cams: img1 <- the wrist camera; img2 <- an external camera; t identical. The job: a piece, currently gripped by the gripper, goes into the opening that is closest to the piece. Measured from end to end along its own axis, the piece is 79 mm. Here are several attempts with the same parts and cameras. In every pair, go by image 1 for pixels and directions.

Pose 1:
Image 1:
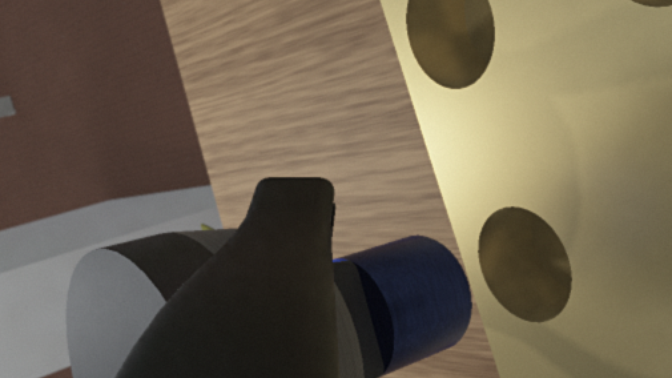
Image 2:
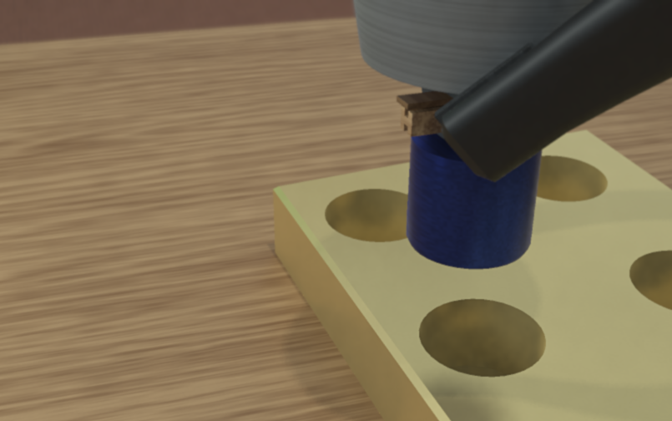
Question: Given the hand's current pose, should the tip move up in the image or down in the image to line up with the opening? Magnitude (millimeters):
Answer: down, 3.5 mm
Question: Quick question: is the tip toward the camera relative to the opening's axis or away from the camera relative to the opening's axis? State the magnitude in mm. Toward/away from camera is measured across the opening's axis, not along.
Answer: away, 4.5 mm
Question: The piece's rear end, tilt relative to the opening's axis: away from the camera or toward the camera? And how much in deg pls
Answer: toward, 2 degrees
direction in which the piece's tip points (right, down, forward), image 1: [0.74, -0.23, 0.63]
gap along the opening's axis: 27.2 mm

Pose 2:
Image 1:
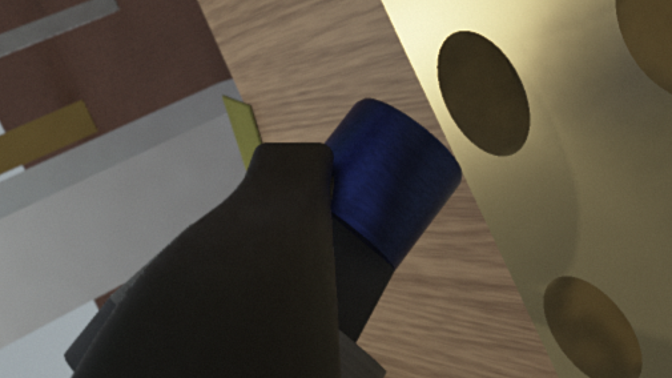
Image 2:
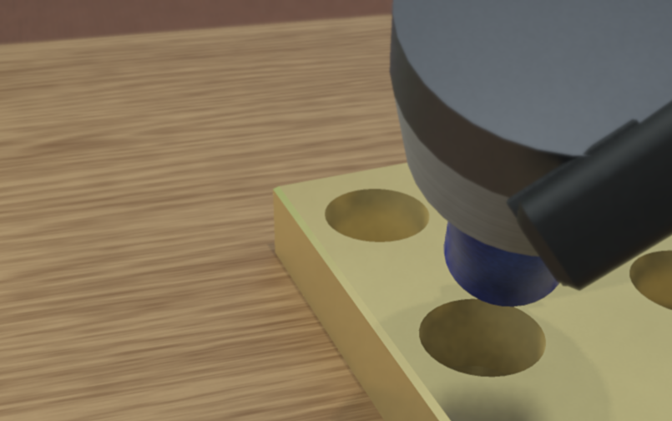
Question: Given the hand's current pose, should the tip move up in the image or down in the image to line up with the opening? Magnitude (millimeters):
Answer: up, 1.3 mm
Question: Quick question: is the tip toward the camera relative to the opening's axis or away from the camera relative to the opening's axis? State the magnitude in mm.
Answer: toward, 2.8 mm
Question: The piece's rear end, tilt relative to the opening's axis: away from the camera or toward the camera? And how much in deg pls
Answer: away, 14 degrees
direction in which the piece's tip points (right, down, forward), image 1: [0.60, -0.79, 0.16]
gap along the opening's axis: 23.6 mm

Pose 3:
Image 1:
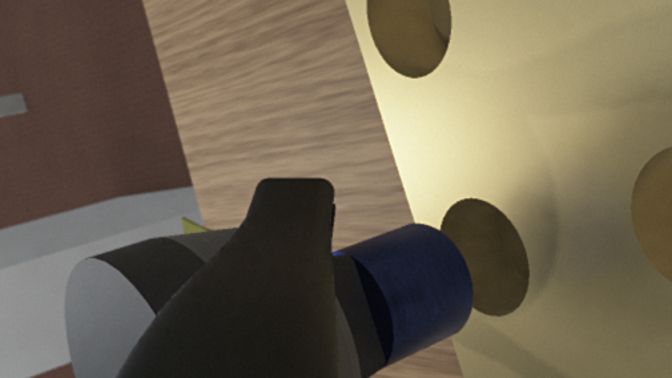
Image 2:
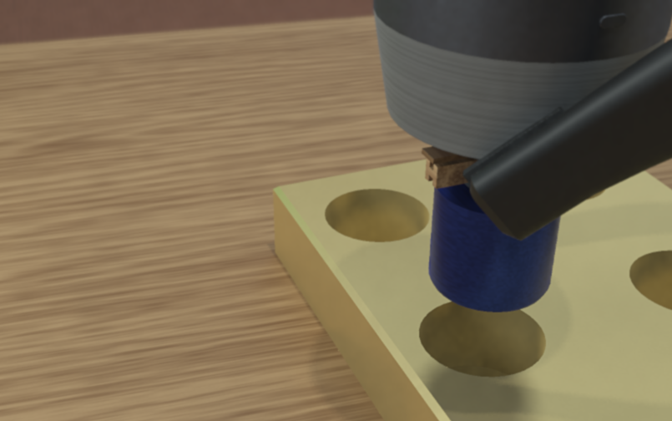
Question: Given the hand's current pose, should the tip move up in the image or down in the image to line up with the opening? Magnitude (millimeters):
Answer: 0.0 mm
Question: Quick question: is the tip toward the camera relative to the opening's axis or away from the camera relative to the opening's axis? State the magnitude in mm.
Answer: 0.0 mm
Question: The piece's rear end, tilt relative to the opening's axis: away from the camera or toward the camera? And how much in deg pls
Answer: 0 degrees
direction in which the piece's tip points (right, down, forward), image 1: [0.75, -0.28, 0.59]
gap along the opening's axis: 17.0 mm

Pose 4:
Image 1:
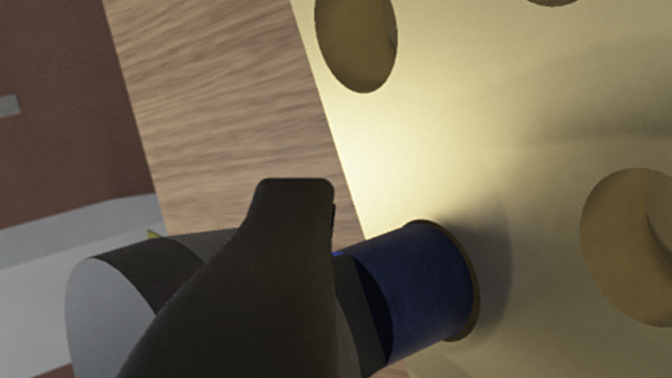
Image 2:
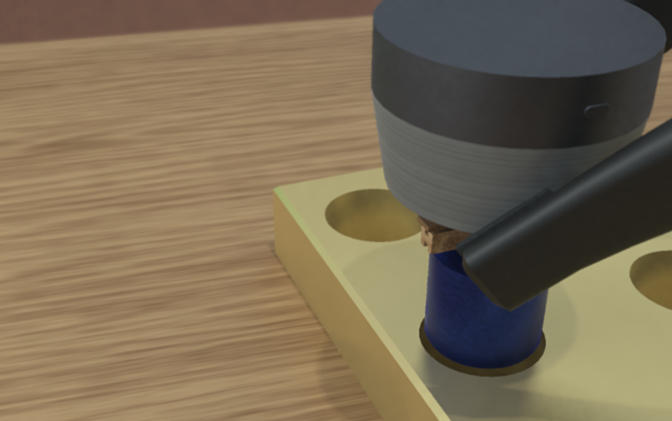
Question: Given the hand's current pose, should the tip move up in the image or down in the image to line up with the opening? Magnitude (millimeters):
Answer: down, 0.6 mm
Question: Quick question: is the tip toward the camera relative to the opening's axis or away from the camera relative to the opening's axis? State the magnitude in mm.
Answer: toward, 0.4 mm
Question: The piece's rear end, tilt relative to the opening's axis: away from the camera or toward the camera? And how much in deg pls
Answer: 0 degrees
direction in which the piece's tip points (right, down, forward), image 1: [0.75, -0.28, 0.59]
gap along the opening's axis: 0.2 mm

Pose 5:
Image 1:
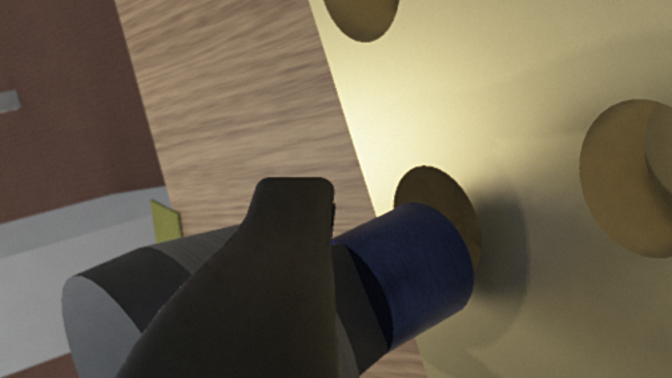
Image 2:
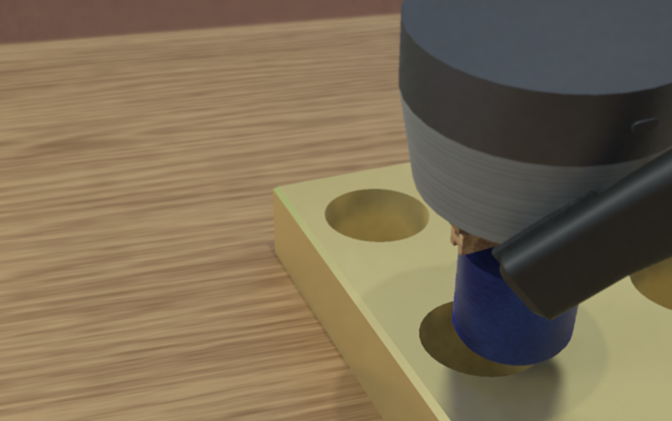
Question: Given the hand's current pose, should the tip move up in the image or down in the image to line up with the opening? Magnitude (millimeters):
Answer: up, 6.4 mm
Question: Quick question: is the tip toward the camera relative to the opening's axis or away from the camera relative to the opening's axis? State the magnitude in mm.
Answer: toward, 3.3 mm
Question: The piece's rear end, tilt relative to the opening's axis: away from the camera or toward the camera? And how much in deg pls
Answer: away, 4 degrees
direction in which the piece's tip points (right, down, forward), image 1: [0.75, -0.38, 0.54]
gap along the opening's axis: 6.5 mm

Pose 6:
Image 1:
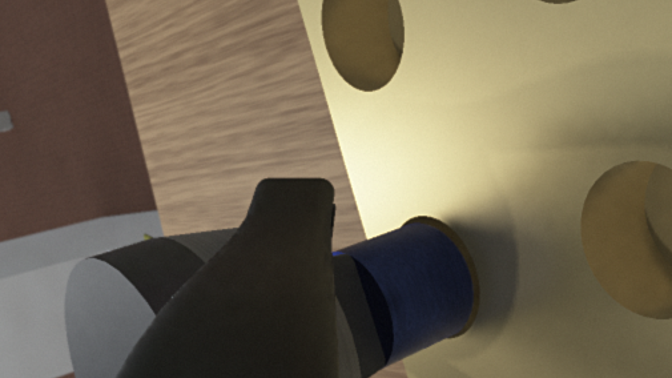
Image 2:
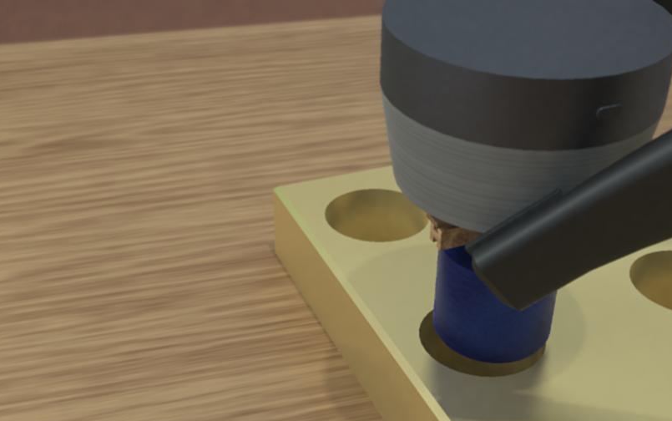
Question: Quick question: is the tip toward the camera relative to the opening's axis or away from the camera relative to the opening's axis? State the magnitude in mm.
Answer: toward, 2.3 mm
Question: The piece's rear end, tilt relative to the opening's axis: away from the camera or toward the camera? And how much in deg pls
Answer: away, 1 degree
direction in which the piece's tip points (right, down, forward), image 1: [0.75, -0.28, 0.59]
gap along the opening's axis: 2.1 mm
